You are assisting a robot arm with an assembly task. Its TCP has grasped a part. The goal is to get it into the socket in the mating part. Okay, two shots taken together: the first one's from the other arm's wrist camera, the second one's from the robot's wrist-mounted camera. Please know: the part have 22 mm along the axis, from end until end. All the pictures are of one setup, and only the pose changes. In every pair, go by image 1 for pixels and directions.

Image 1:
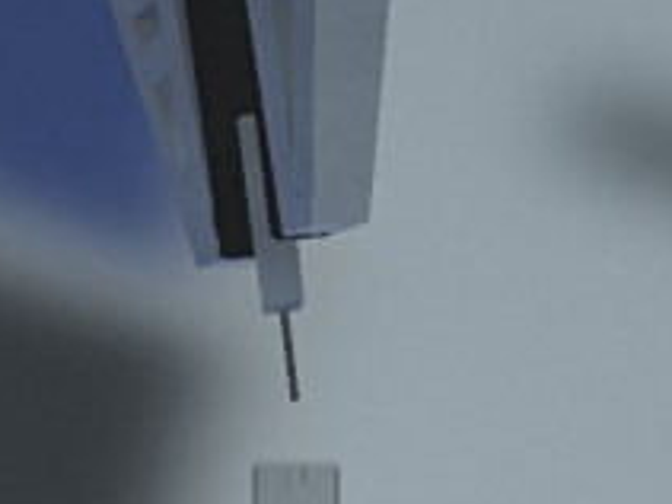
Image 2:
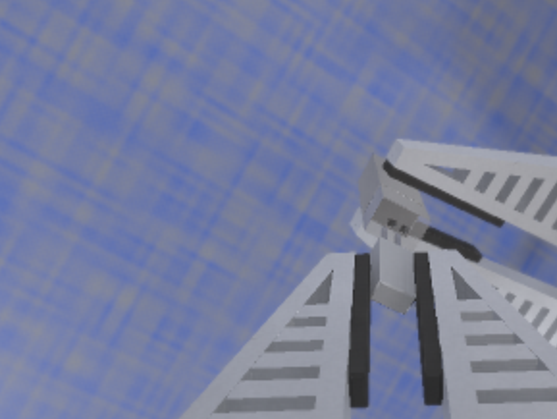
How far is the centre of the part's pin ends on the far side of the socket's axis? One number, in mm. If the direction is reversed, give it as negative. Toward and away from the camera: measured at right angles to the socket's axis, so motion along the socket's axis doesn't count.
1.9
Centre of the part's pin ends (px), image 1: [295, 401]
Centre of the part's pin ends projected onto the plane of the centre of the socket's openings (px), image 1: [295, 462]

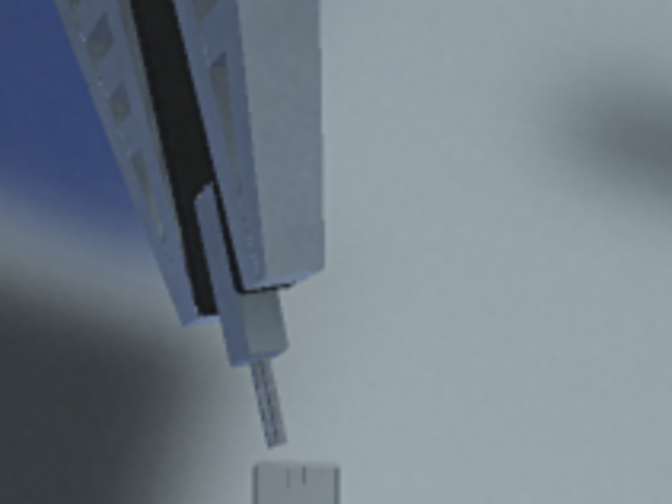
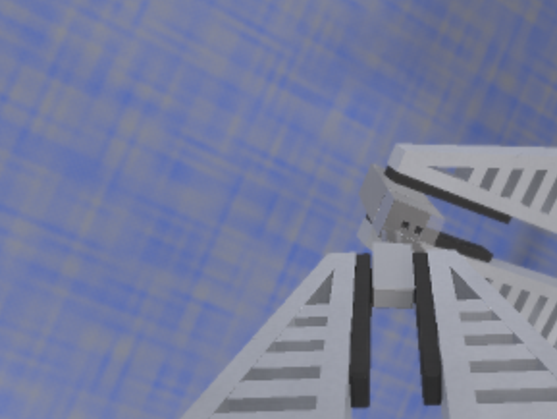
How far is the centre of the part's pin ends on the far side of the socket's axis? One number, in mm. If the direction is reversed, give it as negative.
3.5
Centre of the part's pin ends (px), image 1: [277, 446]
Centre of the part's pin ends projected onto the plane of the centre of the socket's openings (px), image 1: [277, 461]

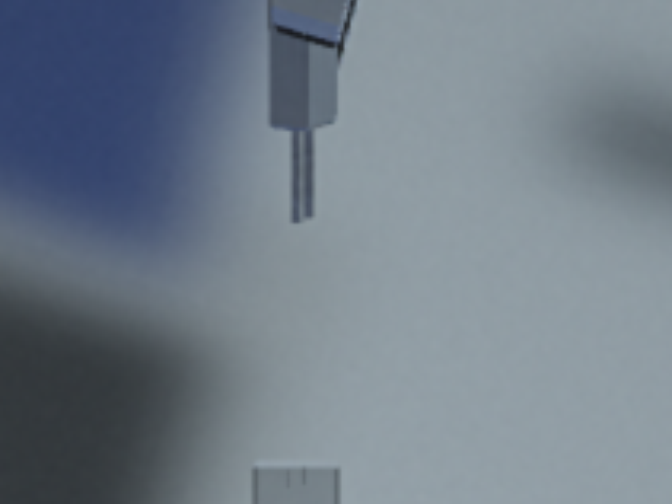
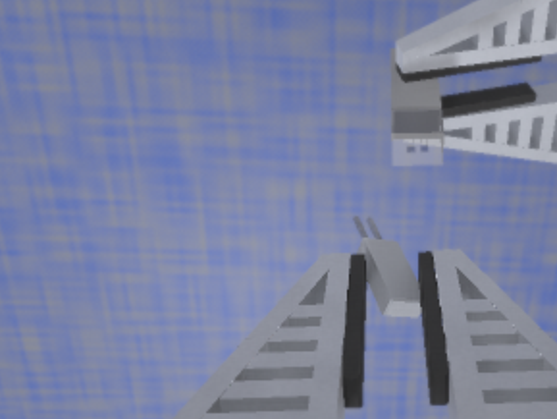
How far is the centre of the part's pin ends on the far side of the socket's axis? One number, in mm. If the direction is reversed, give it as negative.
9.9
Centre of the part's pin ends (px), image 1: [303, 220]
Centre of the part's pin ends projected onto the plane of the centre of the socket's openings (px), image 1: [303, 457]

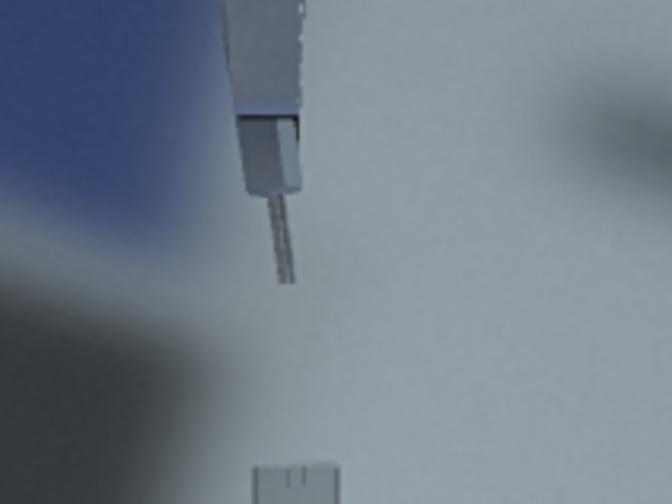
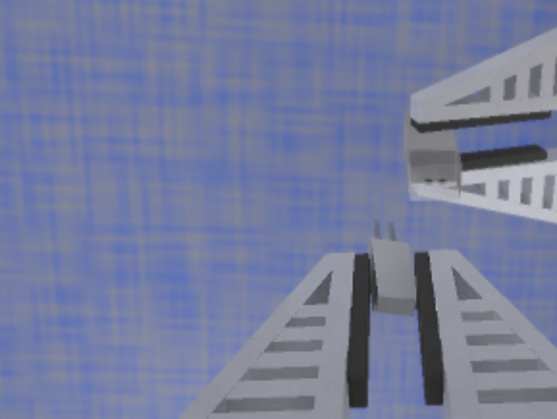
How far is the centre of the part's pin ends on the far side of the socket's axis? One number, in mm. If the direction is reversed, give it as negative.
9.9
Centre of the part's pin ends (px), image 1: [288, 283]
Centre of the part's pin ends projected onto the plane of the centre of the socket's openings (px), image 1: [288, 457]

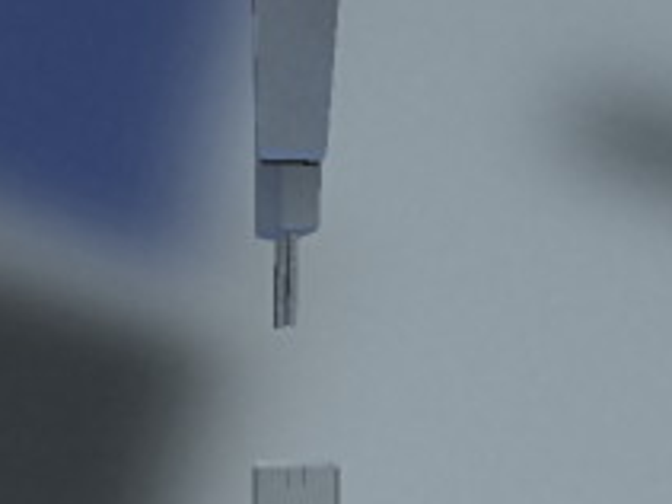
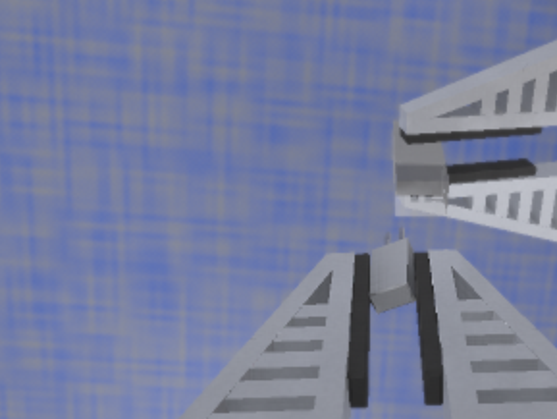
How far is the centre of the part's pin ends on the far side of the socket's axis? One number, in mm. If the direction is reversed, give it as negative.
5.1
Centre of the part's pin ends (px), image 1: [285, 327]
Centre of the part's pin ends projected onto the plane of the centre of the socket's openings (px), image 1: [285, 460]
